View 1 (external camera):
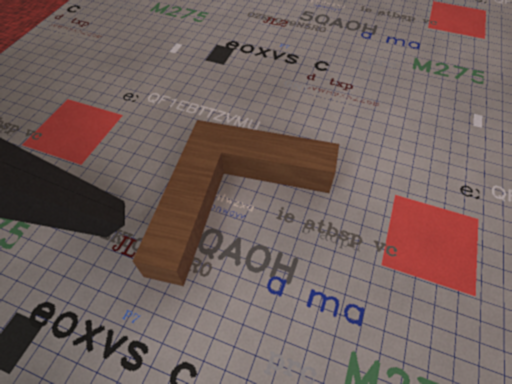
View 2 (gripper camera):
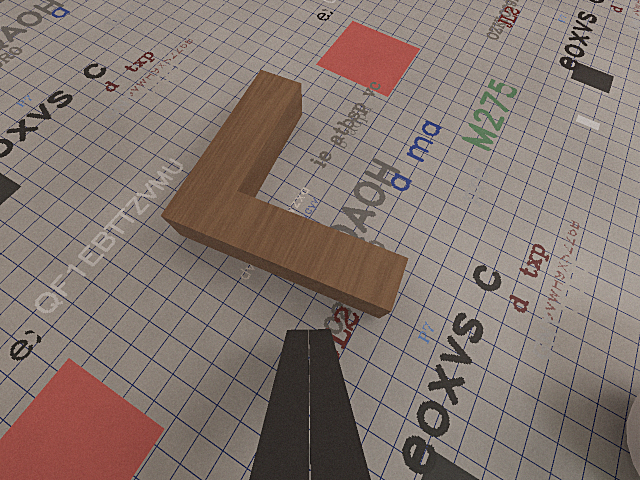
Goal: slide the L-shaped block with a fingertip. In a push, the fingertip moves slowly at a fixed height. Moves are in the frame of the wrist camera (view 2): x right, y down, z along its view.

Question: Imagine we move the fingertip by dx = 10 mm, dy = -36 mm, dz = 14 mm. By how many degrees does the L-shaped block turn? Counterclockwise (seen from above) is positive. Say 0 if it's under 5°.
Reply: 24

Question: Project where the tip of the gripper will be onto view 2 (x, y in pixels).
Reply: [336, 234]

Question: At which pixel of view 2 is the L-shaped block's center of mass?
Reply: [271, 198]

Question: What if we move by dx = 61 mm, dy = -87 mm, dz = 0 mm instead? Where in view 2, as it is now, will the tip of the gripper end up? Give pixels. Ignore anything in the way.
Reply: [498, 73]

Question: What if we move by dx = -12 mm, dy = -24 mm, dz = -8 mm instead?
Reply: [265, 271]
